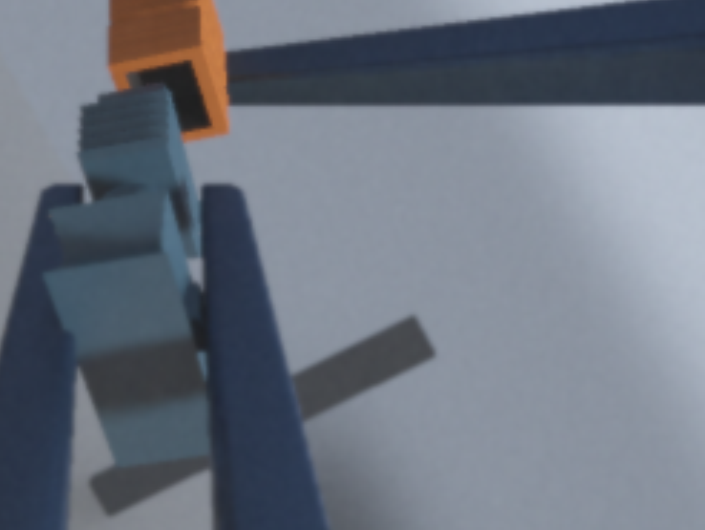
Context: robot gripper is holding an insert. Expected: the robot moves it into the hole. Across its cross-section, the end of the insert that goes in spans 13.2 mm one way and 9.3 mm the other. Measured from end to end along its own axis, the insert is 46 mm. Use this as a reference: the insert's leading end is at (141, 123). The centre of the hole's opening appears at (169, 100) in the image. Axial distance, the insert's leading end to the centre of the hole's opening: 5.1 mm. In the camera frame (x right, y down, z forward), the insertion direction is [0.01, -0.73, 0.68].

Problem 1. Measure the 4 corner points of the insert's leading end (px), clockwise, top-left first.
(100, 93), (163, 82), (182, 152), (121, 163)

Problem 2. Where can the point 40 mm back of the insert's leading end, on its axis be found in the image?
(140, 327)

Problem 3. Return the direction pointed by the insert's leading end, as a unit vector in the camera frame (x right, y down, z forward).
[0.02, -0.65, 0.76]

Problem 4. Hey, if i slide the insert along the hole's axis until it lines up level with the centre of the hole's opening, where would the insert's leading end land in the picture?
(141, 99)

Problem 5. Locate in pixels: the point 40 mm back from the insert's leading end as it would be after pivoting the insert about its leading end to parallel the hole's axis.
(141, 352)

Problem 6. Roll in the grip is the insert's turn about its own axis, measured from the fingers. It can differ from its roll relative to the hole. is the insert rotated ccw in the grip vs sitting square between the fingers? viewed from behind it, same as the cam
yes

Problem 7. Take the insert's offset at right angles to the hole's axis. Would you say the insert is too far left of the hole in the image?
Yes

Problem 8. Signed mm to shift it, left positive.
-4.0 mm

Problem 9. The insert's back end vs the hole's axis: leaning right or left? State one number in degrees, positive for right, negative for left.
-0.1

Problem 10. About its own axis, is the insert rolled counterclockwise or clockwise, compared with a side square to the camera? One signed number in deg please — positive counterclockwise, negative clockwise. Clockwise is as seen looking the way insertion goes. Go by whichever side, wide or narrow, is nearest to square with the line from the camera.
13.4

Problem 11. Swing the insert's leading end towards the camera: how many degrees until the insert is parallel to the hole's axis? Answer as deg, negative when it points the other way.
6.5

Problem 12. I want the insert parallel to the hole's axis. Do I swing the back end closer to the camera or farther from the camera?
Farther
